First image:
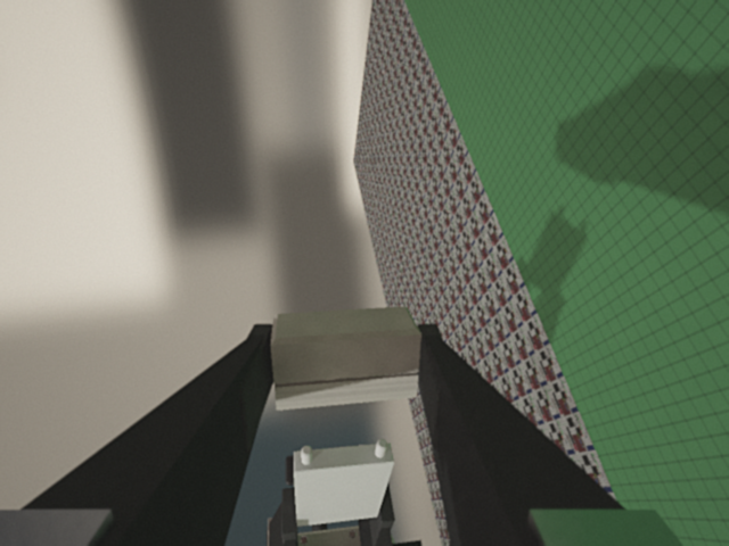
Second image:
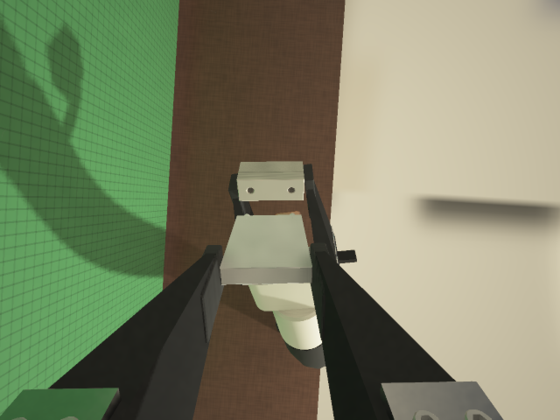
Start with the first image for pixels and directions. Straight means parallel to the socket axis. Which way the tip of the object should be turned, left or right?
It should be turned to the left.

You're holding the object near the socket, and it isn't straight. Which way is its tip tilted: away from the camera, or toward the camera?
toward

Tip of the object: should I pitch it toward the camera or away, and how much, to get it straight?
Away, 18.5°
